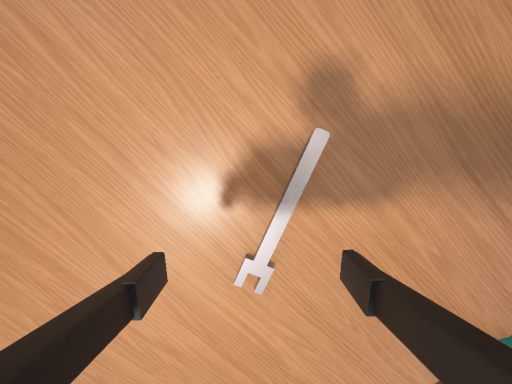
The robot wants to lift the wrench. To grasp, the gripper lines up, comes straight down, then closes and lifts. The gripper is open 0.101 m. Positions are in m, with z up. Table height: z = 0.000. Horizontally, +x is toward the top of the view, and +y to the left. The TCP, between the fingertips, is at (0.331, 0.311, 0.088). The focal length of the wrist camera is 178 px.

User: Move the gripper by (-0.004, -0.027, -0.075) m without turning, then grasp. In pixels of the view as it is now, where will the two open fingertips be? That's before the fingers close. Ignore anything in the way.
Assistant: (230, 223) and (330, 222)

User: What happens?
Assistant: The fingers miss it, and close on air.

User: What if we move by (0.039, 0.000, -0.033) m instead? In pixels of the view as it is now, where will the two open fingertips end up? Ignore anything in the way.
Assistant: (183, 190) and (323, 189)

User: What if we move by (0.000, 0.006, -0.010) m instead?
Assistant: (164, 257) and (323, 255)

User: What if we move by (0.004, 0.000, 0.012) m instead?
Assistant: (154, 274) and (352, 271)
